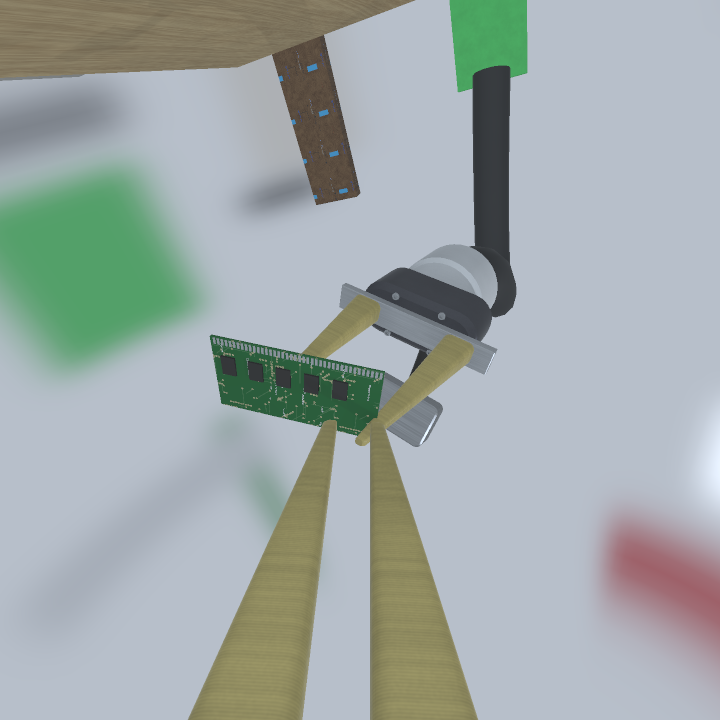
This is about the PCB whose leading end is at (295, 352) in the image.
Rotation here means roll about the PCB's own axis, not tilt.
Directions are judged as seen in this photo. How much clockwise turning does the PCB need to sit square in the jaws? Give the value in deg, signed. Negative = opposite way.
19.4

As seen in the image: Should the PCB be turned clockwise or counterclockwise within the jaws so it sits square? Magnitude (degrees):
19.4° clockwise
